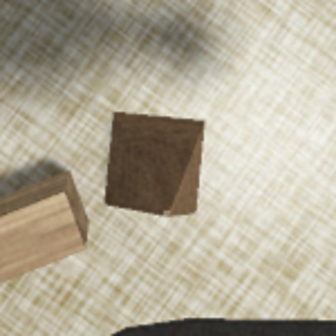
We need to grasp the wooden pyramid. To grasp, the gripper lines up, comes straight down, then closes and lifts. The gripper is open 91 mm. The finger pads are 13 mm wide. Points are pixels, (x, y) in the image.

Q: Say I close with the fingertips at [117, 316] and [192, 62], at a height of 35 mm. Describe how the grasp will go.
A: It's held firmly, and lifts cleanly.
